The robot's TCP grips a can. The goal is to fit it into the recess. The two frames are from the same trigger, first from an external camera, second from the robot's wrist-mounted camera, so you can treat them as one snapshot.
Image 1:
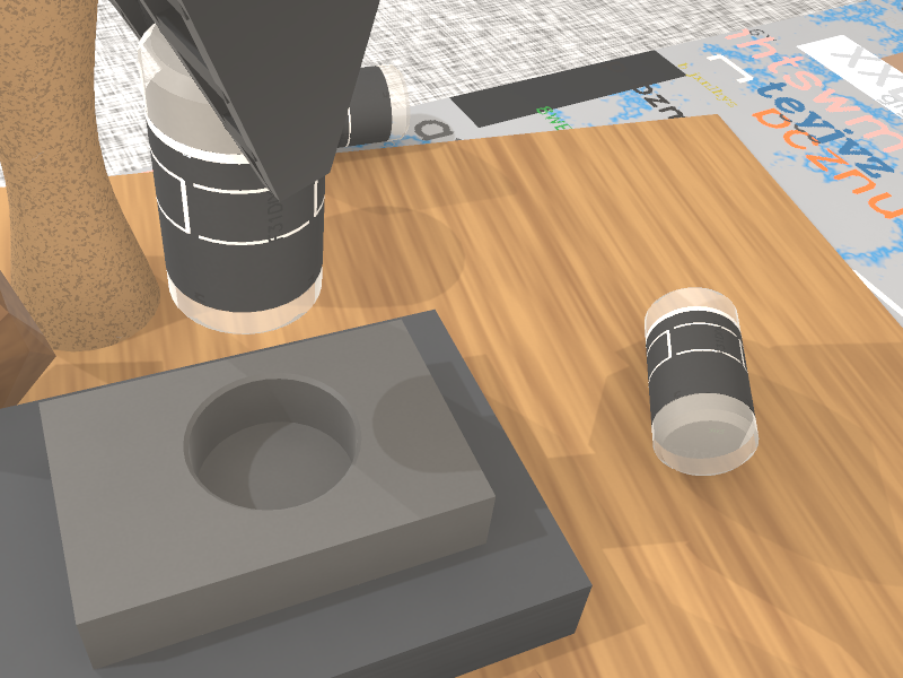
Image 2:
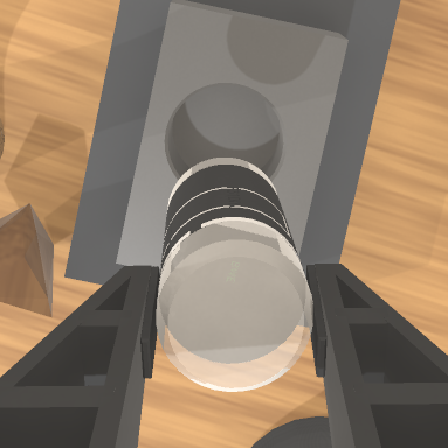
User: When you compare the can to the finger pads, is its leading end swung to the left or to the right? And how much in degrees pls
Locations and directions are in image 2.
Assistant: 3.0° left
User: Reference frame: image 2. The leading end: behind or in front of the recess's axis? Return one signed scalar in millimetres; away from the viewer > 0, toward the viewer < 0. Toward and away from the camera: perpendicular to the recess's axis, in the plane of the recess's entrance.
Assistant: +3
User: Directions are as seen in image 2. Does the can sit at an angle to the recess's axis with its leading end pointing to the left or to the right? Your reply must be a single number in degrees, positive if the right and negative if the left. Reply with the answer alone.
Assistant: -2.9
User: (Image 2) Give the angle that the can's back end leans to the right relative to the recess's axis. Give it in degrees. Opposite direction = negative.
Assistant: +2.9
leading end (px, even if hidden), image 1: (246, 286)
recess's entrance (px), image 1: (273, 437)
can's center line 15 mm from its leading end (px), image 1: (243, 222)
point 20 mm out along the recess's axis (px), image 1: (269, 374)
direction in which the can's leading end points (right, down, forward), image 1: [-0.12, 0.67, 0.74]
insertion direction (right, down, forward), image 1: [-0.09, 0.70, 0.71]
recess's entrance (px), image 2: (225, 142)
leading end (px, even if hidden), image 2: (223, 209)
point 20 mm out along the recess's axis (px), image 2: (225, 163)
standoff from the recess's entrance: 45 mm
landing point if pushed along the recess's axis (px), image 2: (224, 152)
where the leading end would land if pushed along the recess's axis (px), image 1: (260, 442)
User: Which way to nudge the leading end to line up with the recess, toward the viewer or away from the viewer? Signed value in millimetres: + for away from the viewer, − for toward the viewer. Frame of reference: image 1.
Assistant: +1
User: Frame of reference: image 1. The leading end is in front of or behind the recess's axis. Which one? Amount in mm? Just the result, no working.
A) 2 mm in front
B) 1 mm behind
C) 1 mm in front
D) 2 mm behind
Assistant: C
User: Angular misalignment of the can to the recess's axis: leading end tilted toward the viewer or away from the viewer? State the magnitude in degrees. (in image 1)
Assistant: 2.6° away
